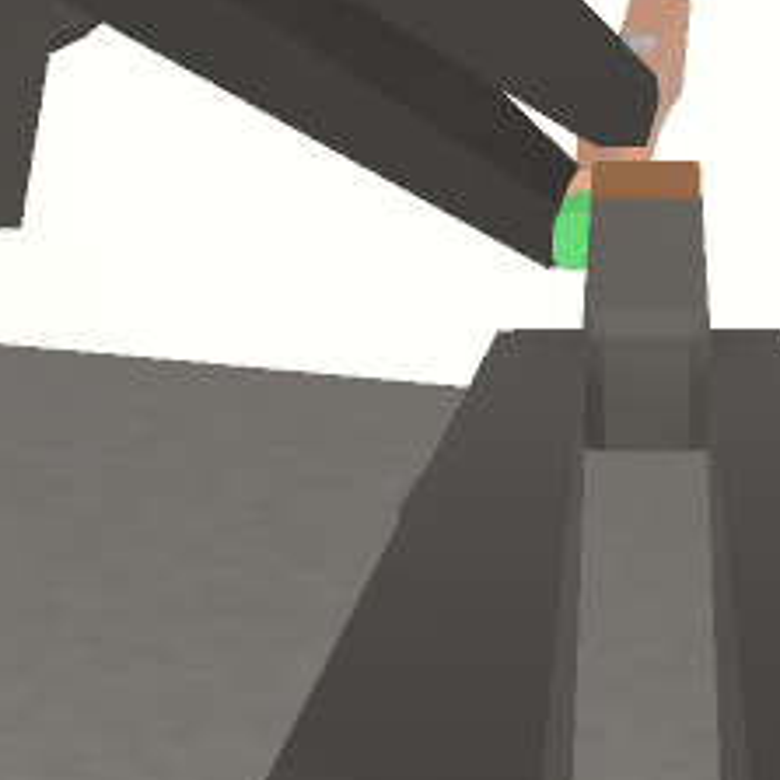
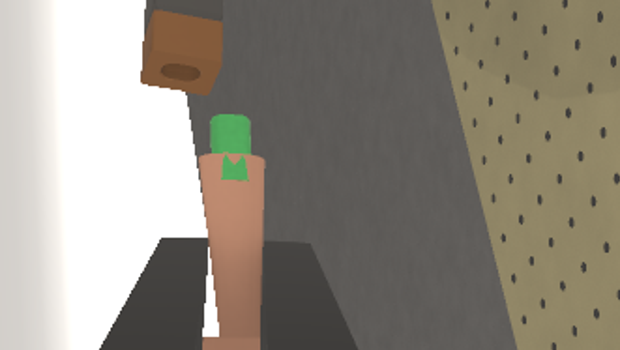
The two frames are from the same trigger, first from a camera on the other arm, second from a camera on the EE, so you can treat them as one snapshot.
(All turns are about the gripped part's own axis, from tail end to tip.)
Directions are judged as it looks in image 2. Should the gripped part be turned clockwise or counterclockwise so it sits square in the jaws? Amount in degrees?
10 degrees counterclockwise
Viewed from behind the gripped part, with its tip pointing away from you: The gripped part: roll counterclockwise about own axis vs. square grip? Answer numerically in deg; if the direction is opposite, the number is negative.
-10
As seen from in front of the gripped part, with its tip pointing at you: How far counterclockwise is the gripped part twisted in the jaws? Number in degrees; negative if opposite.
10
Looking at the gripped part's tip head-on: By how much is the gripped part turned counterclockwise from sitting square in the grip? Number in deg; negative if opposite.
10
